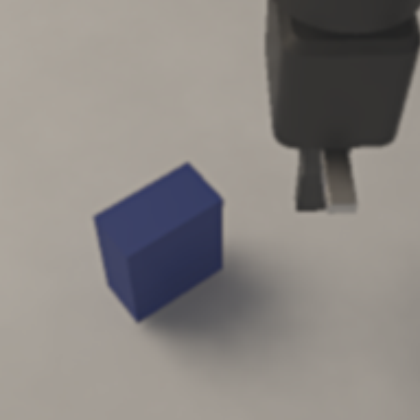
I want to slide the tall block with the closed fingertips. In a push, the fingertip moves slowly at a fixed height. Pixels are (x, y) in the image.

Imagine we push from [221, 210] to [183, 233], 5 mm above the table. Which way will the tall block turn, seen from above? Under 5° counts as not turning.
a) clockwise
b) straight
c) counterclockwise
c
